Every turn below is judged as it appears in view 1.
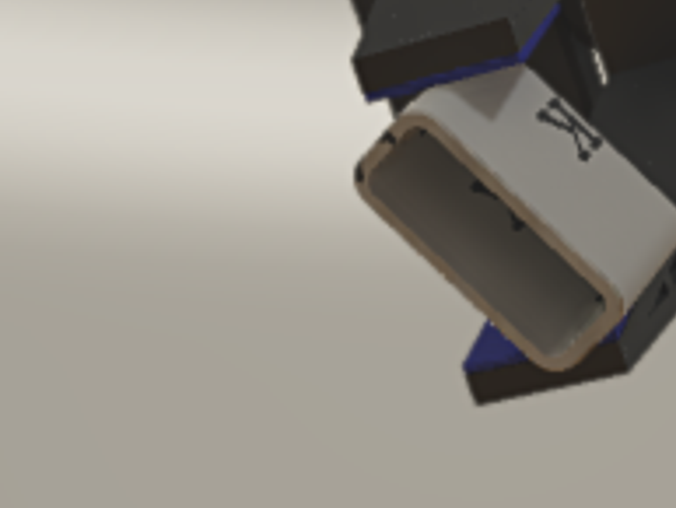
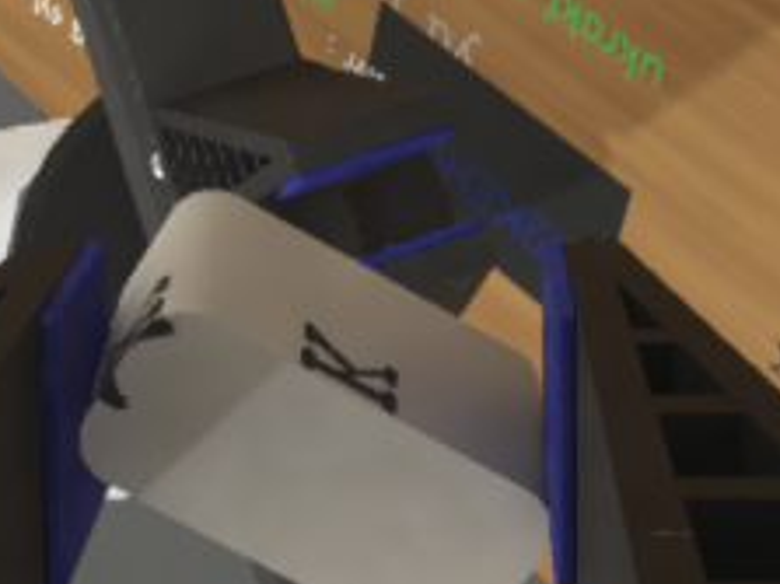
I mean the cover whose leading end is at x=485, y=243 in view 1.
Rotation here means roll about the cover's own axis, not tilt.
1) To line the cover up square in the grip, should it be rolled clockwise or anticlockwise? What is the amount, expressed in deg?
Clockwise, 32°
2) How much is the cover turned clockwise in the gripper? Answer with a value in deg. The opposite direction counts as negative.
-32
